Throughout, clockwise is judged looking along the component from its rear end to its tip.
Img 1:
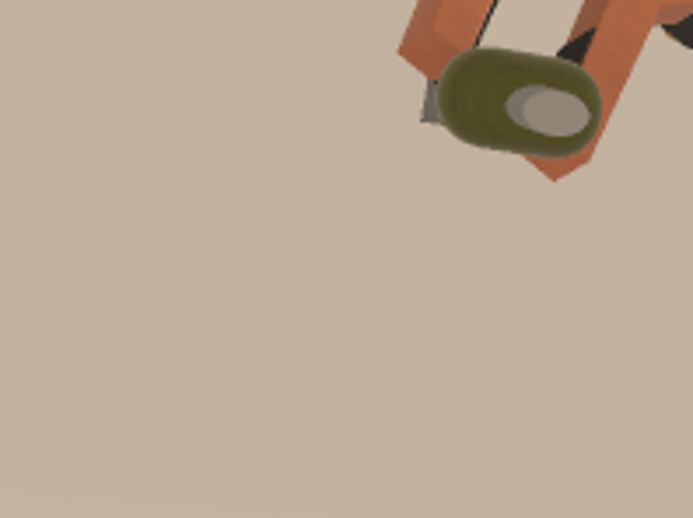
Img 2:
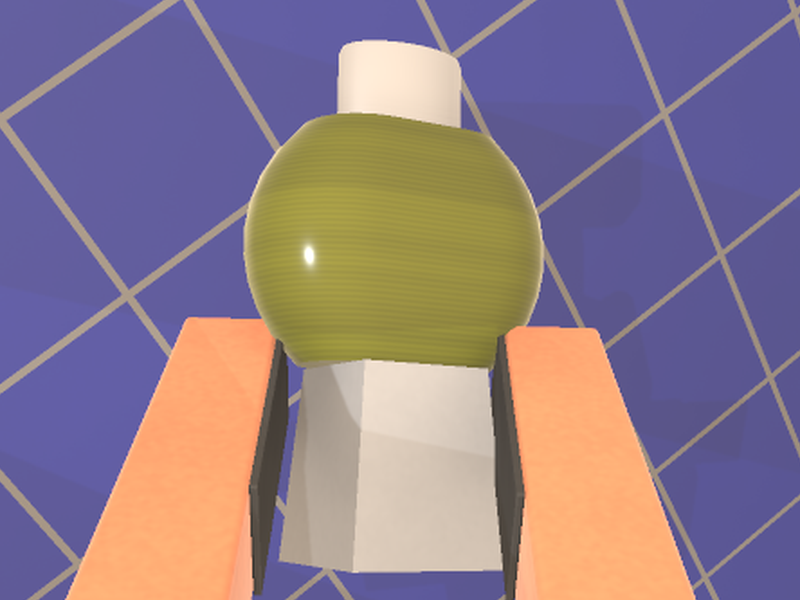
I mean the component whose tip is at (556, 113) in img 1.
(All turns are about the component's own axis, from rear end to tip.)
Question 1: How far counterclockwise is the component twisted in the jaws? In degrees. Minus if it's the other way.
-29
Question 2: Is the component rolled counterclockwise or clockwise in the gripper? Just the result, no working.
clockwise
